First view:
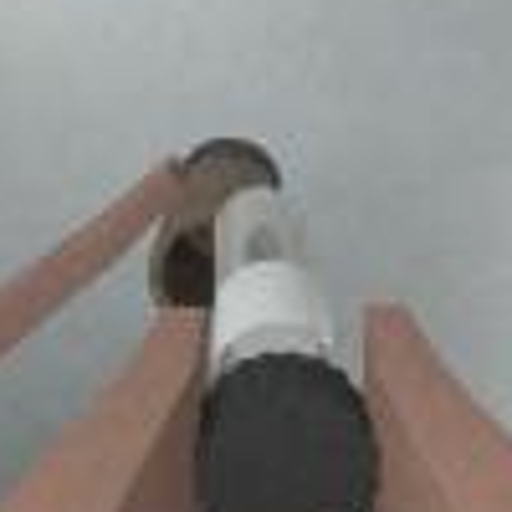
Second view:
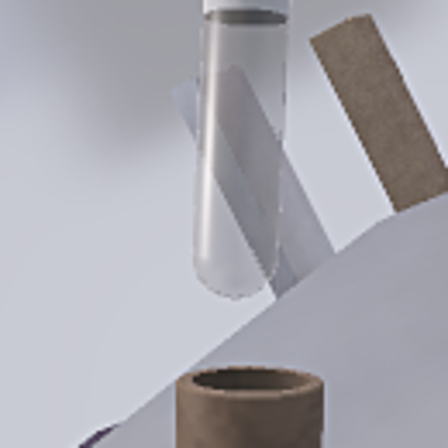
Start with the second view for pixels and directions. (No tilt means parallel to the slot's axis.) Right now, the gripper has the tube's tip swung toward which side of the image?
Left
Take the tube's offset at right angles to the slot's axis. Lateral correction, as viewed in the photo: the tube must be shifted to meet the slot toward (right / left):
Right
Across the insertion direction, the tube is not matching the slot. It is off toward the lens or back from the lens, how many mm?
Back from the lens, 13.5 mm.
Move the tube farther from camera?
No
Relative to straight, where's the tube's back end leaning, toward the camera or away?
It's leaning away from the camera.
